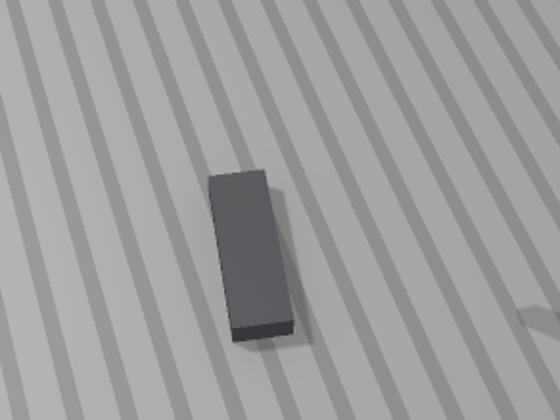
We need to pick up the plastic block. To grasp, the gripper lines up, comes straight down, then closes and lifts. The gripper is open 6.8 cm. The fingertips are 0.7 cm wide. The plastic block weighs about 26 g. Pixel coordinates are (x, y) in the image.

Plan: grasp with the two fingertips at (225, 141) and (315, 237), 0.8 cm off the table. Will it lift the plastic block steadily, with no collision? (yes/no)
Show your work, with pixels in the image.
Way in: clear.
The fingers overlap it by 0.6 cm from their tips.
They meet a corner or a slope.
That's too steep for friction to hold.
Answer: no
